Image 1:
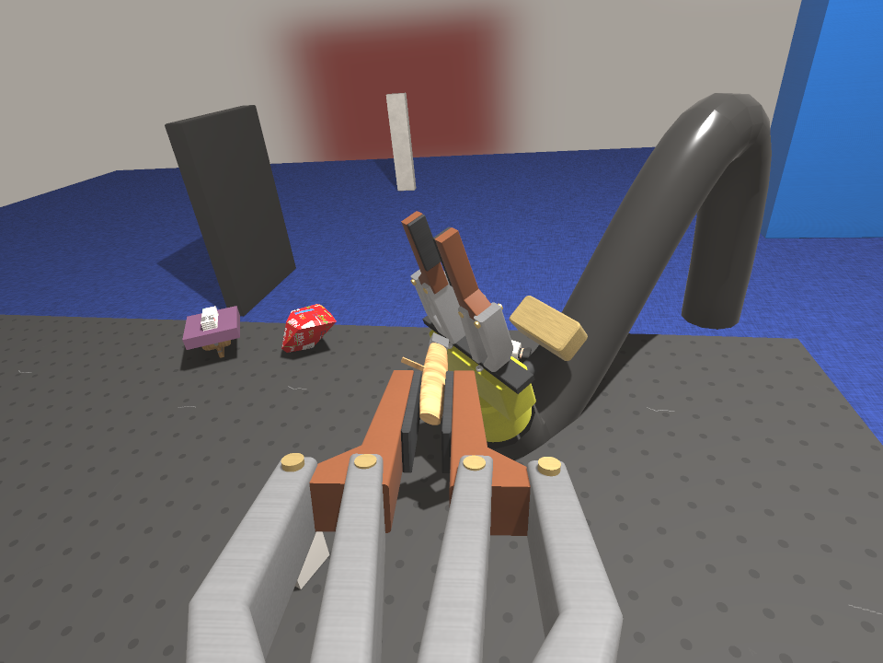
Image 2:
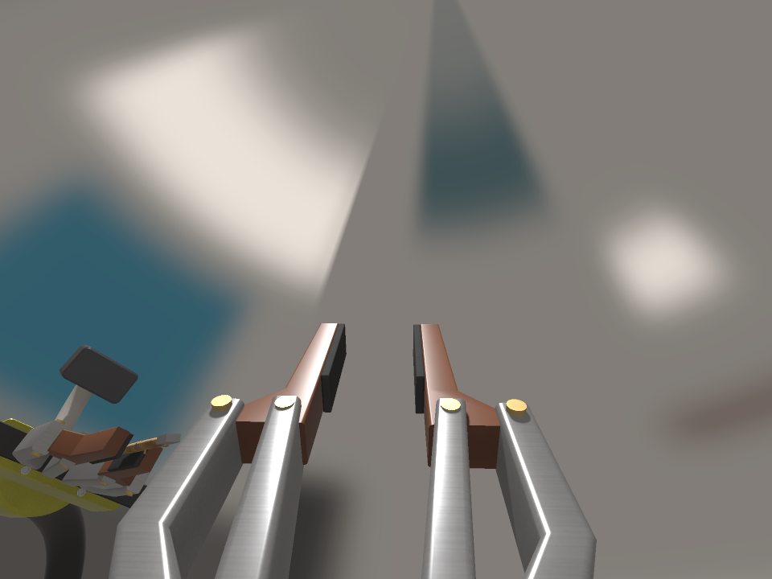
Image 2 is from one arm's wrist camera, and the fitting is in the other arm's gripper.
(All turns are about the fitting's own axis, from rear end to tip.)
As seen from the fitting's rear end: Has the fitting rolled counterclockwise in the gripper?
No

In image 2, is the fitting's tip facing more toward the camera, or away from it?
Toward
